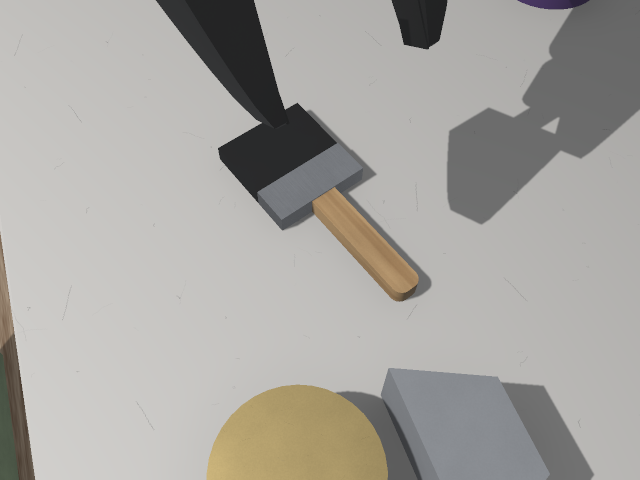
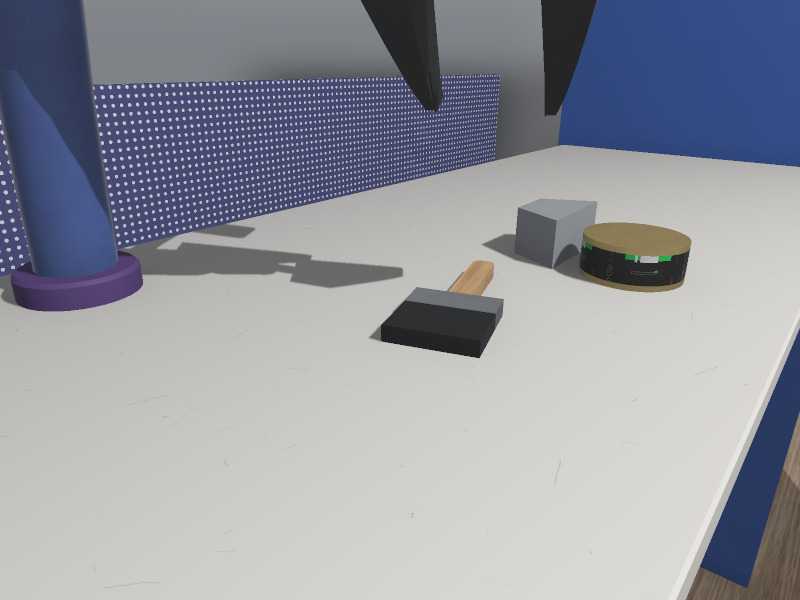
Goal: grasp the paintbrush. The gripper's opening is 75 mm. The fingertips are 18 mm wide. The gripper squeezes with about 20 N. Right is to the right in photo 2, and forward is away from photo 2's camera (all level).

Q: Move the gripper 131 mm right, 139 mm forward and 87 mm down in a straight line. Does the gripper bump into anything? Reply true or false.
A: false
